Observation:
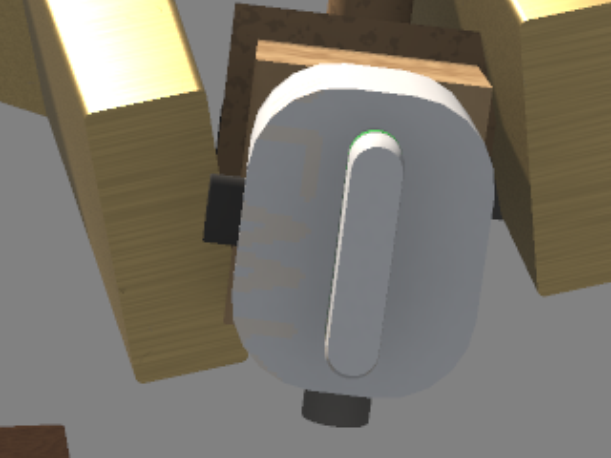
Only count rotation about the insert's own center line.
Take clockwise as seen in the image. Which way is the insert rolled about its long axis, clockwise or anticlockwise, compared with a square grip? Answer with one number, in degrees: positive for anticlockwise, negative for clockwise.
-18

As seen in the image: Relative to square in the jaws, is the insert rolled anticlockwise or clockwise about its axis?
clockwise

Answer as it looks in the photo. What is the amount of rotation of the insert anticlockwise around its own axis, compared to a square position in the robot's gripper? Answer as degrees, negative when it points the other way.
-18

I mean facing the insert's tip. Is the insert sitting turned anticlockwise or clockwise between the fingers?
clockwise
